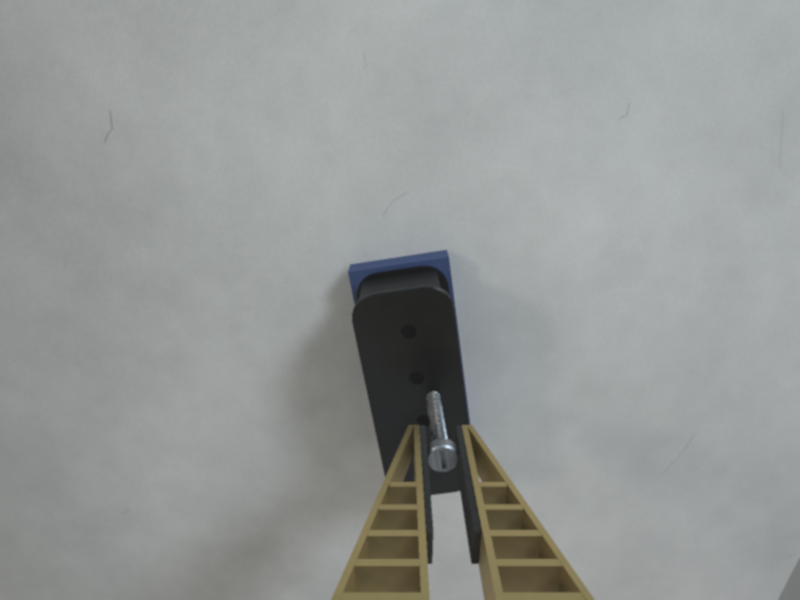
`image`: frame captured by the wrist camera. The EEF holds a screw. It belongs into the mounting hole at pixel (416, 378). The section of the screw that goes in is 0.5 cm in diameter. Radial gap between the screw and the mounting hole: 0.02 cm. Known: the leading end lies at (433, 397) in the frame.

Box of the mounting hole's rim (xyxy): [408, 371, 424, 384]
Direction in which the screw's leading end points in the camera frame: [-0.02, -0.37, 0.93]
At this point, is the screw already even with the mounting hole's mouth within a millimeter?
Yes
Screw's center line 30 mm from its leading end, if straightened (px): (439, 453)
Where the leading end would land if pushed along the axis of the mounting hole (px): (433, 396)
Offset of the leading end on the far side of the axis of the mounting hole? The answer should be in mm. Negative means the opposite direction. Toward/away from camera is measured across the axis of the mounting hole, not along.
+8.0
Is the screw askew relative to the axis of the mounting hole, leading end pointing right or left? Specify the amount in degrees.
Left, 1 degree
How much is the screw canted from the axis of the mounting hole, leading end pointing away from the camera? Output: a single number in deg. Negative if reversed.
0
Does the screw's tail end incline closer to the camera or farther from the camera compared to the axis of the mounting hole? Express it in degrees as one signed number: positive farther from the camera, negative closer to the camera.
0
